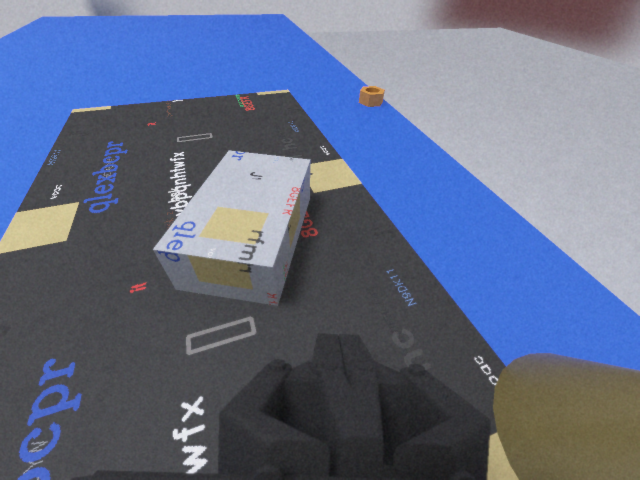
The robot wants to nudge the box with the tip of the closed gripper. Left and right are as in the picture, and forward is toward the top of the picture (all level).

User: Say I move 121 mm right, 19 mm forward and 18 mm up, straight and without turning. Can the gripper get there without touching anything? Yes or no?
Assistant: No
